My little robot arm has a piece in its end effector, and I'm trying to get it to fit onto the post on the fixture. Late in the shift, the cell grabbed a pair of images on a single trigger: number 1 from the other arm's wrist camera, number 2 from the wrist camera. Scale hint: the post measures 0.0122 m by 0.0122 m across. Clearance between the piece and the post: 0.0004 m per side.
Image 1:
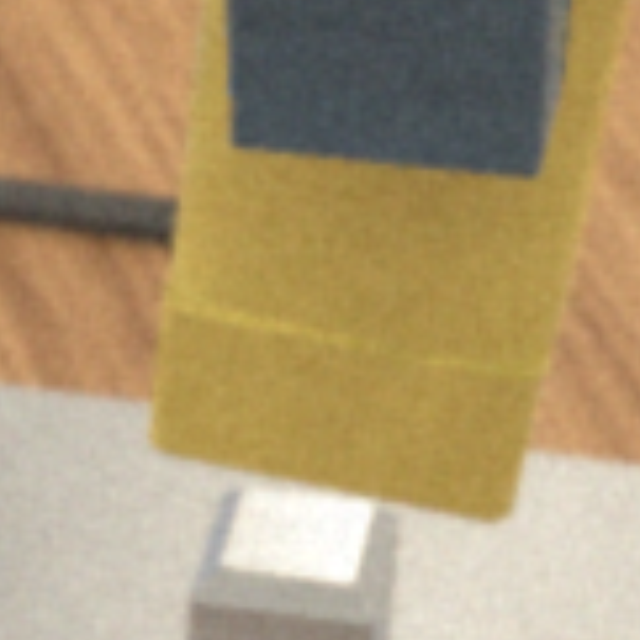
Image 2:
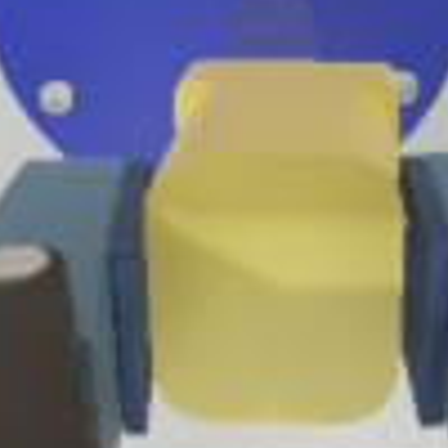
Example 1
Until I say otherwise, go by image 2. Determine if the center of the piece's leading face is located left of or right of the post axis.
Right
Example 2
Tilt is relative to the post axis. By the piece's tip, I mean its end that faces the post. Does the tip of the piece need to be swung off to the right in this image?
No.
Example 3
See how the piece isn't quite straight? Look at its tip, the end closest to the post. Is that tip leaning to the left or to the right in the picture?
Right
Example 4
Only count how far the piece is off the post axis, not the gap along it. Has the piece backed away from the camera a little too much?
No
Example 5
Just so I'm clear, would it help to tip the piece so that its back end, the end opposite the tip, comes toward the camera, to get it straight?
No
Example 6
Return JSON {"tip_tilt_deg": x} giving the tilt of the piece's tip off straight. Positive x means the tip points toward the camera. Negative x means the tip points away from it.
{"tip_tilt_deg": -5}
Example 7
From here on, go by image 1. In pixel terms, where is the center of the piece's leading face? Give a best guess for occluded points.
[356, 397]
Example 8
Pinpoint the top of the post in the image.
[297, 534]
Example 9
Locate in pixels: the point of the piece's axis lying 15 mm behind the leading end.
[391, 179]
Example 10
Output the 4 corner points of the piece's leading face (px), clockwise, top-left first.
[218, 276], [552, 345], [509, 531], [141, 453]
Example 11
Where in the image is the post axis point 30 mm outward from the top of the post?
[314, 123]
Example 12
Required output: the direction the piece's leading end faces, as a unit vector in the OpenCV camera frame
[-0.12, 0.75, 0.66]
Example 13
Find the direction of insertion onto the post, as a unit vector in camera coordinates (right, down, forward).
[-0.03, 0.72, 0.69]
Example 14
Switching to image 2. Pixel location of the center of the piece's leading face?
[290, 161]
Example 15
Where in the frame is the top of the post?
[276, 152]
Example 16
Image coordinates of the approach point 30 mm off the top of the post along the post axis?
[280, 260]
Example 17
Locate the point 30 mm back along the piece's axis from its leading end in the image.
[278, 258]
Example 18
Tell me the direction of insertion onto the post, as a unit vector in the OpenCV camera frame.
[-0.04, -0.41, 0.91]
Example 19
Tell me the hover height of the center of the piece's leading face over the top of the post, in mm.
12 mm
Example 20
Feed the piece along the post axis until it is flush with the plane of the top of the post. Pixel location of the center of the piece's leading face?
[288, 124]
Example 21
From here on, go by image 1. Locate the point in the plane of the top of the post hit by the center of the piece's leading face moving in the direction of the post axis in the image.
[347, 555]
